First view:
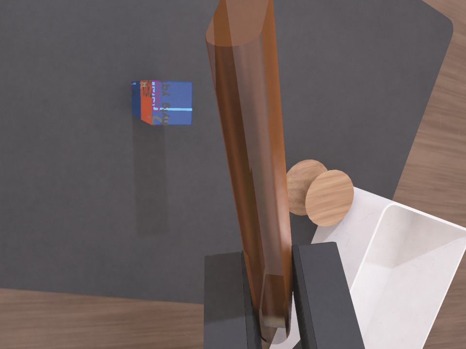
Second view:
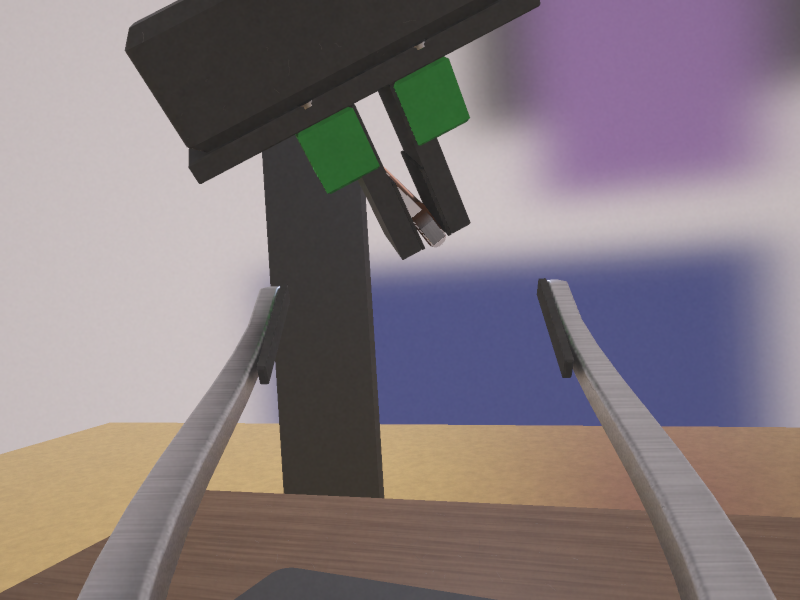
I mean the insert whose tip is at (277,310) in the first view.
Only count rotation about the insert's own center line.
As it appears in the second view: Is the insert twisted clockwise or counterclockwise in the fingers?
Counterclockwise
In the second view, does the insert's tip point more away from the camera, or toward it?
Toward
